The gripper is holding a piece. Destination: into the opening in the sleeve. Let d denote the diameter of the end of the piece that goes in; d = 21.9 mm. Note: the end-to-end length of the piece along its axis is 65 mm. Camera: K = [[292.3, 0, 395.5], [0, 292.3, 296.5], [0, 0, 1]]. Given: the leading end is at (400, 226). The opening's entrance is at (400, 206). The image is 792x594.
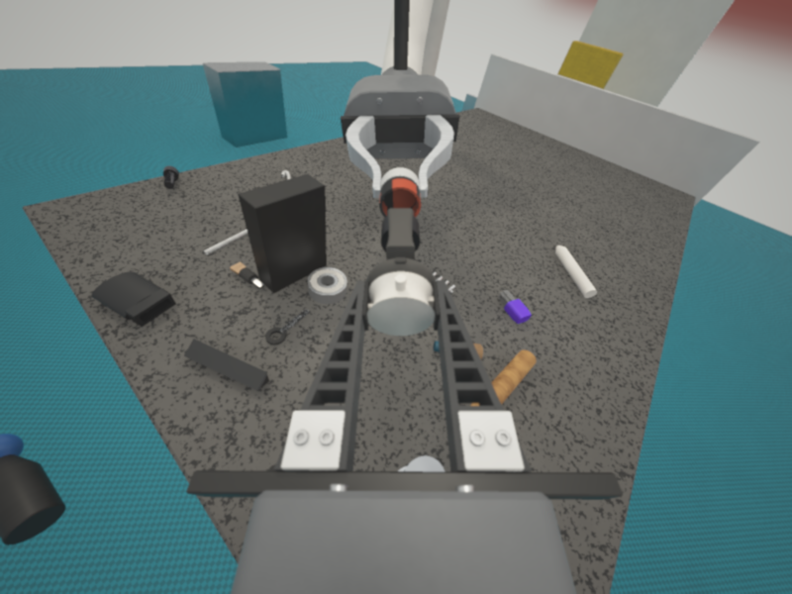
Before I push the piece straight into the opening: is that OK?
Yes. It's lined up and straight, so slide it straight in.
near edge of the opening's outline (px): (400, 189)
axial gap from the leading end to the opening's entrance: 20 mm
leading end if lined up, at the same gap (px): (400, 226)
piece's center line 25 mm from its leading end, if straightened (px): (400, 255)
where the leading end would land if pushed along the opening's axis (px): (400, 205)
